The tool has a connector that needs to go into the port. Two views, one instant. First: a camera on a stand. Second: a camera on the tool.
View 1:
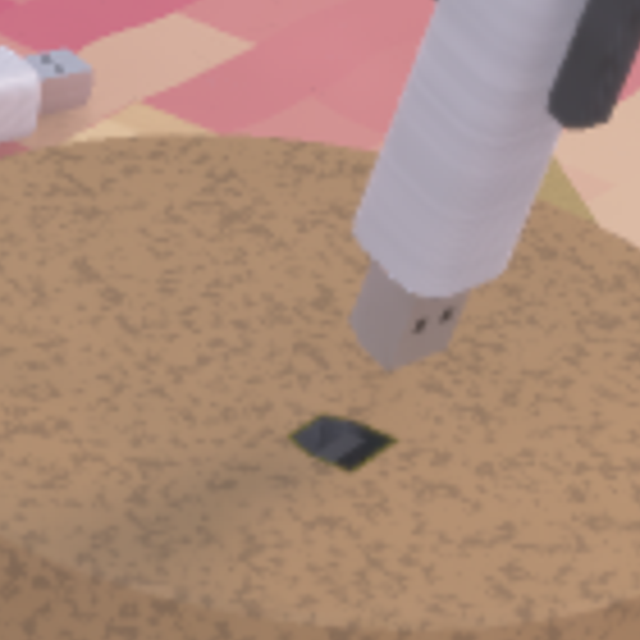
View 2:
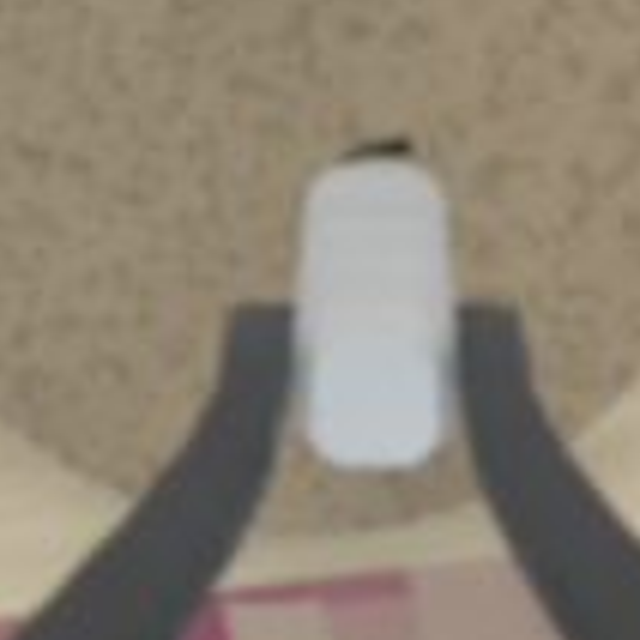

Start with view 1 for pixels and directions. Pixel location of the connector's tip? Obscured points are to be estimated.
[392, 337]
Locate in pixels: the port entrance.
[339, 441]
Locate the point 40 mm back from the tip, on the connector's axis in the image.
[516, 27]
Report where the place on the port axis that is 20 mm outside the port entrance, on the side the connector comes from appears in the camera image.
[368, 263]
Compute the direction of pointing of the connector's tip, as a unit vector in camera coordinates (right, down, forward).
[-0.26, 0.68, 0.69]
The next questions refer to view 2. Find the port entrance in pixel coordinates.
[381, 185]
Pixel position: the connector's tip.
[375, 195]
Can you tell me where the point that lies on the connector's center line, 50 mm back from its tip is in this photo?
[374, 393]
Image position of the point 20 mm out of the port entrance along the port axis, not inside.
[326, 234]
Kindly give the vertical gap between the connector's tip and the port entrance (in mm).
12.5 mm
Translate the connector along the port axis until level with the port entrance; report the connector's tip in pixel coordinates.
[407, 166]
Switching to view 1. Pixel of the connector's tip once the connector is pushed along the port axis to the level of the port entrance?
[374, 447]
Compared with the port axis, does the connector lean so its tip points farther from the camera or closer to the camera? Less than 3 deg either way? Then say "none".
Farther
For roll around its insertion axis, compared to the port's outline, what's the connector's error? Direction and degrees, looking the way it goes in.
Clockwise 15°
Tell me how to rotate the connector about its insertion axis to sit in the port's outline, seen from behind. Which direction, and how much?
Counterclockwise, 15 degrees
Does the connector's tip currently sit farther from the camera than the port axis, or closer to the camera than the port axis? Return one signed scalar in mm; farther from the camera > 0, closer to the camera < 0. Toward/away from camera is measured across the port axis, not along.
-0.2
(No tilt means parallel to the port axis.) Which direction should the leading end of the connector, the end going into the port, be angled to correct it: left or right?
right
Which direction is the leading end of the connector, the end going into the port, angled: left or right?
left
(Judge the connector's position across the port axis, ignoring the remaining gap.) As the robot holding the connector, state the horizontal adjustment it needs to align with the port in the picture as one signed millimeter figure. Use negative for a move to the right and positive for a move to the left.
+3.5 mm
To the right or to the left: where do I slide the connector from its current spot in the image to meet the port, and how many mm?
To the left, 3.5 mm
